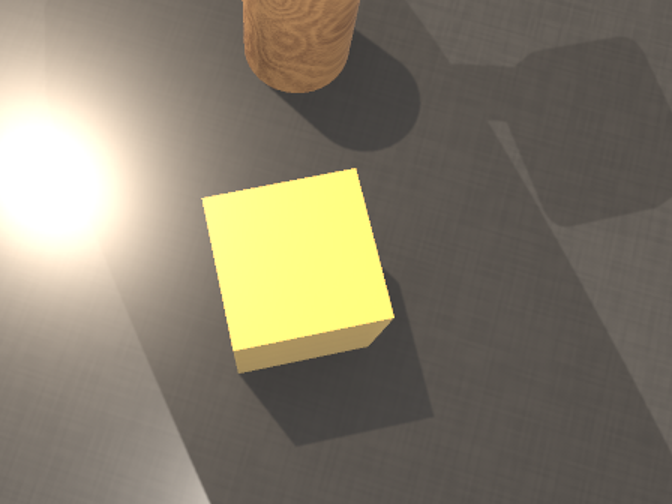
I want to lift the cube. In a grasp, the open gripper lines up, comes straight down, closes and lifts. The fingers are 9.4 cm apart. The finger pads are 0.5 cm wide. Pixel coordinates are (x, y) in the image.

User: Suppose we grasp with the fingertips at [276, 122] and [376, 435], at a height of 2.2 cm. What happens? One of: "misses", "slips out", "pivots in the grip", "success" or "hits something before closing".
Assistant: success
